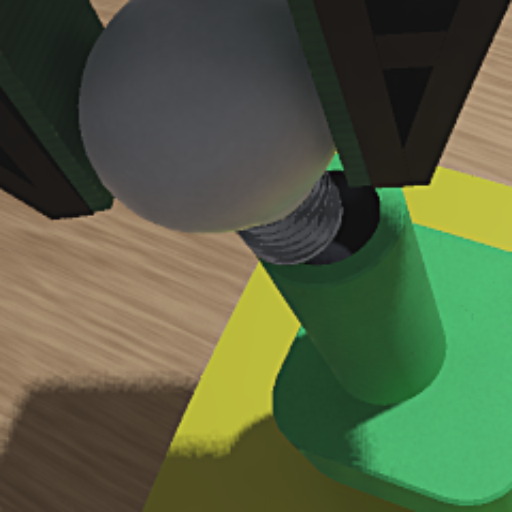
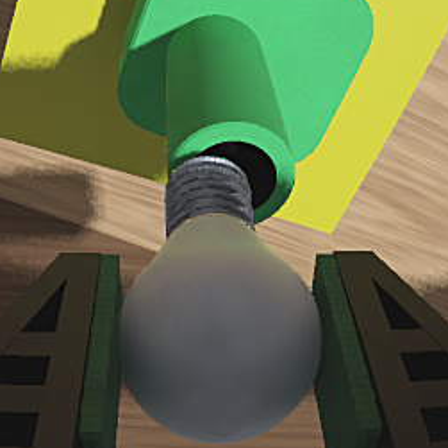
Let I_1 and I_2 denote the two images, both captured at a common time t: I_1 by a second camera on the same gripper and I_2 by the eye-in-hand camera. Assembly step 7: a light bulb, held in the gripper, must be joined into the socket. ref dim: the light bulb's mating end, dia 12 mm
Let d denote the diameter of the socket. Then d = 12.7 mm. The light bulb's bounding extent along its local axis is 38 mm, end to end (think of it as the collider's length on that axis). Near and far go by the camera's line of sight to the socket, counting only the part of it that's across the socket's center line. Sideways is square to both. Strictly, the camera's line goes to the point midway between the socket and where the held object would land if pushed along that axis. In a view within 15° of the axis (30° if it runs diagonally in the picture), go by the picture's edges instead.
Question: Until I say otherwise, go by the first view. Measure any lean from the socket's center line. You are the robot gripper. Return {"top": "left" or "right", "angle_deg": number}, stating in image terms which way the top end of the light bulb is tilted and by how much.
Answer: {"top": "left", "angle_deg": 3}

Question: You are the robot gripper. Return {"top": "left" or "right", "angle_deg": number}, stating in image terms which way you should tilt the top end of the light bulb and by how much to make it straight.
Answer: {"top": "right", "angle_deg": 3}

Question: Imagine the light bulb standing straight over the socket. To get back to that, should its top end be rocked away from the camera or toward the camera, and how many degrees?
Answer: Away from the camera, 6 degrees.

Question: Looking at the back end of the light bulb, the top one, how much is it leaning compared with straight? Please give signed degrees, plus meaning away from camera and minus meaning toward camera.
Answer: -6°

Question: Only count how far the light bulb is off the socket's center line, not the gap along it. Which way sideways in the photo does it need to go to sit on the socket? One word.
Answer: right

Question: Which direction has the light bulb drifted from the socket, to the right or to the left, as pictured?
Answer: It has drifted to the left.
